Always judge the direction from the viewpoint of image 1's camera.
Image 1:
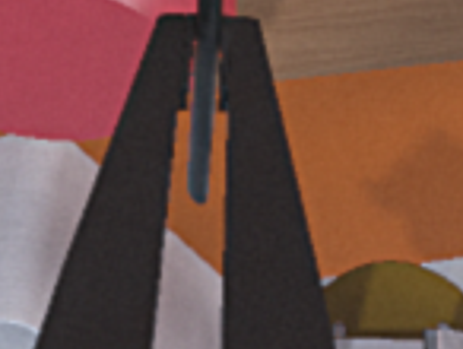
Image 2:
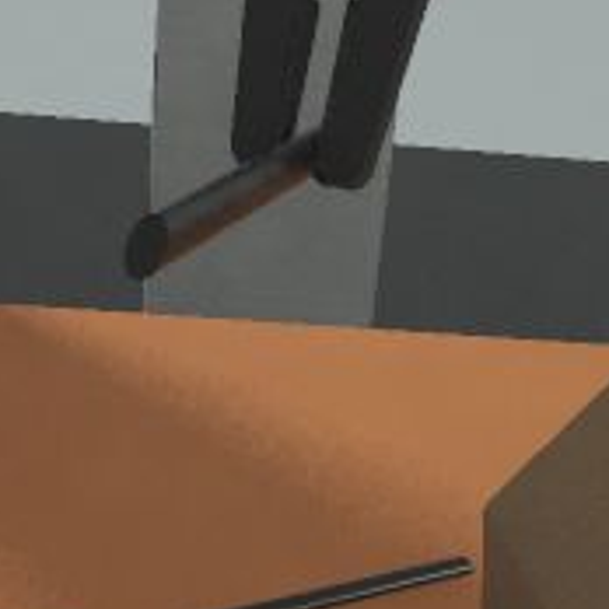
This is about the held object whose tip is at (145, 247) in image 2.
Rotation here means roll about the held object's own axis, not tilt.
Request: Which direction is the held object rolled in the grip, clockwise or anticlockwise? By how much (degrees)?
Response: Anticlockwise, 20 deg
